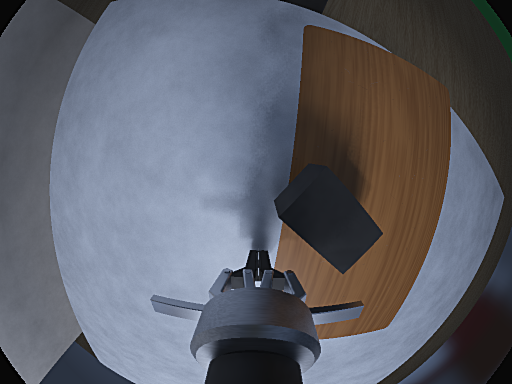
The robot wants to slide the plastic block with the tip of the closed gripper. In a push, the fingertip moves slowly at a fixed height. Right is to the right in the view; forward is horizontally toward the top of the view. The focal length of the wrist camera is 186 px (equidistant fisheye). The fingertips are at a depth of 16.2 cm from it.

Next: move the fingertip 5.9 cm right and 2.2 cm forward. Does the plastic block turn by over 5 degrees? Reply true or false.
true
